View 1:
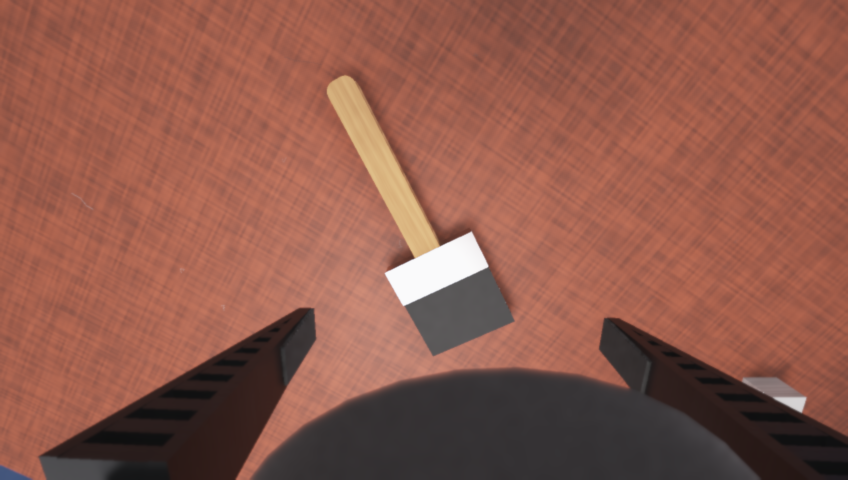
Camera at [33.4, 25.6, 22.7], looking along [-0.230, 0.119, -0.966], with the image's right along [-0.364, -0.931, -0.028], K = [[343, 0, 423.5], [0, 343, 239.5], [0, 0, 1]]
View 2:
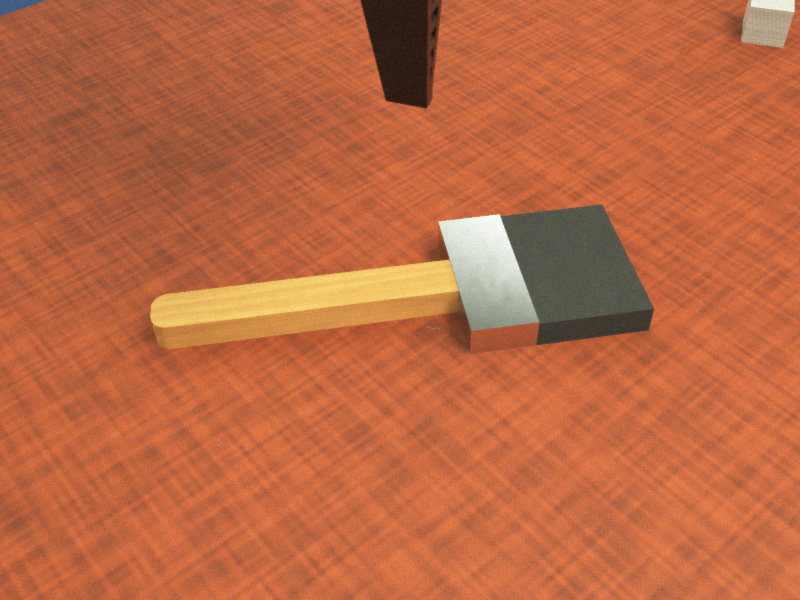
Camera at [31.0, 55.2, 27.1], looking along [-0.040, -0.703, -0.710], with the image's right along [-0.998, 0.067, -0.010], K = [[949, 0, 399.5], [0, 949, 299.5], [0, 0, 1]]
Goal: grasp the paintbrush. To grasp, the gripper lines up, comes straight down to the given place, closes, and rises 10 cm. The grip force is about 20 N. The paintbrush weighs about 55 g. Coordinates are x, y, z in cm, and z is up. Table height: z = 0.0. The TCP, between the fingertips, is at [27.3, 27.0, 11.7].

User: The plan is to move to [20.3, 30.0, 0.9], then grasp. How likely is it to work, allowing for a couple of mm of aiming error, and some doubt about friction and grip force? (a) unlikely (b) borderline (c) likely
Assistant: a
